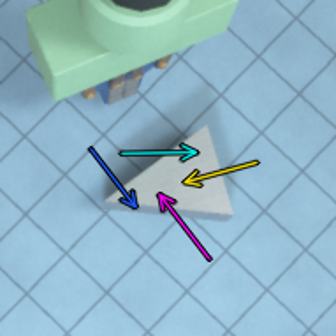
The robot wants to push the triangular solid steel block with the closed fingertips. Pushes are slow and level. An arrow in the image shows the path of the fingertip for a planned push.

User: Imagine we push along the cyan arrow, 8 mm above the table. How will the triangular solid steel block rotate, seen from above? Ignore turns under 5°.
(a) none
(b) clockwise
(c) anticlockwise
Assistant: b
